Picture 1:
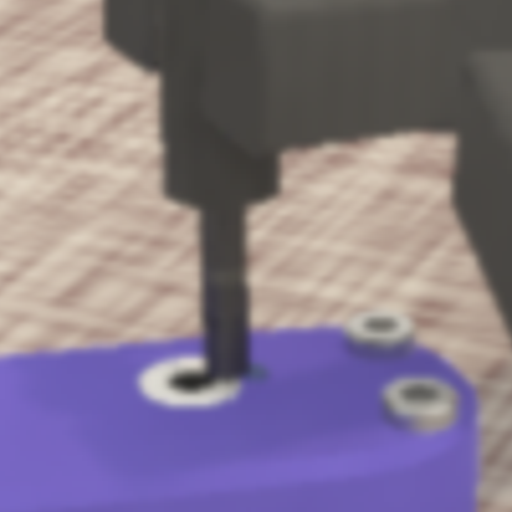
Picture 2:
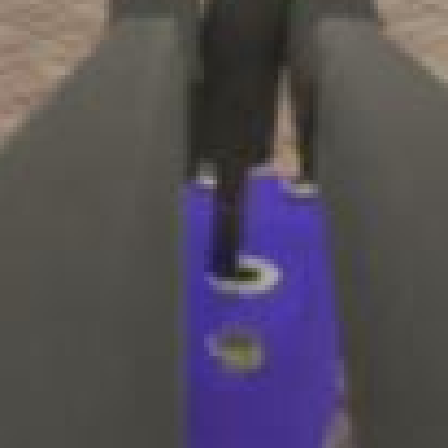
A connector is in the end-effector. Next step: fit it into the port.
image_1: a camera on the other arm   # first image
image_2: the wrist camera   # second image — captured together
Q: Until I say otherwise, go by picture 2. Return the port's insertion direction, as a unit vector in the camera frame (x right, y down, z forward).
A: [-0.06, 0.95, 0.29]
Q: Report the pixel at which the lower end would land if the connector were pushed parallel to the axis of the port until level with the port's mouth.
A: (222, 284)
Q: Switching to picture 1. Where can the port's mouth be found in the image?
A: (191, 382)
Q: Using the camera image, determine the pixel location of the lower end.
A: (227, 375)
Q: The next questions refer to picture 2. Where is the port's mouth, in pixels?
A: (243, 275)
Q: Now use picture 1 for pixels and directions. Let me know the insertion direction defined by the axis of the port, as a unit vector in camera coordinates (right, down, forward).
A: [0.00, 0.94, 0.33]
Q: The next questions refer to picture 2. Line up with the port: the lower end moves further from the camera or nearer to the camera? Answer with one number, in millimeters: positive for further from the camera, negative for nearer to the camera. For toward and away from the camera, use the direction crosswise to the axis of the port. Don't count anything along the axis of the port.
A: 2
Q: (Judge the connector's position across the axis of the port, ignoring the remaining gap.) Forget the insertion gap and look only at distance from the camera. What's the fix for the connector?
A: Move it away from the camera.
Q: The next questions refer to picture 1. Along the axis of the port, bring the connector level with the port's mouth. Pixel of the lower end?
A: (227, 388)
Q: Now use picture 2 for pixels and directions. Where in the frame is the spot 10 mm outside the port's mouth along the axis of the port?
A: (245, 187)
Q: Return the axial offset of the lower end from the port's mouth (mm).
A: 1
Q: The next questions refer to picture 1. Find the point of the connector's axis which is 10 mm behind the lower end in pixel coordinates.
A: (223, 244)
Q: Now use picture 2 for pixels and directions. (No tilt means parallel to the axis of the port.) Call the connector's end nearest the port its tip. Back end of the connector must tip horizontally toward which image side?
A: Left
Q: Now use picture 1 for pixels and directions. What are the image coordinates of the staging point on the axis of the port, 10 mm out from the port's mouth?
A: (188, 254)
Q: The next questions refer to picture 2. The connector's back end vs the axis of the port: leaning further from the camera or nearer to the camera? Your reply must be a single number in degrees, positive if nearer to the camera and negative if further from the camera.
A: 0.9
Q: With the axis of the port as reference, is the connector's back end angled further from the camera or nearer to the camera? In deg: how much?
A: 0.9° nearer
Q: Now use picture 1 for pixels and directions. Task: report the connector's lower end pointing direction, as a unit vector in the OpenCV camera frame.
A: [0.01, 0.96, 0.28]
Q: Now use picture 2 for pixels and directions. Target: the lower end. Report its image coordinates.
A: (223, 275)
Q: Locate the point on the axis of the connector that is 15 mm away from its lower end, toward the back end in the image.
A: (234, 141)
